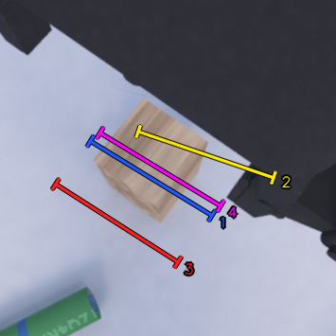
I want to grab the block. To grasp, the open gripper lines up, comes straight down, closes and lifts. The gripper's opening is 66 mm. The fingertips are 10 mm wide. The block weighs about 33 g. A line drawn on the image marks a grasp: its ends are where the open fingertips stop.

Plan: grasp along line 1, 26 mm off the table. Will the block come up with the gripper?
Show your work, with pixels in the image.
Open fingertips: (90, 141) and (211, 215)
Way in: clear.
The fingers overlap it by 23 mm from their tips.
Width at the pads: 32 mm
Once gripped, the pads press on it head-on.
Weight: about 33 g
Center of mass: (152, 166), 5 mm horizontally from the middle of where it's gripped
The pads can hold that.
Answer: Yes
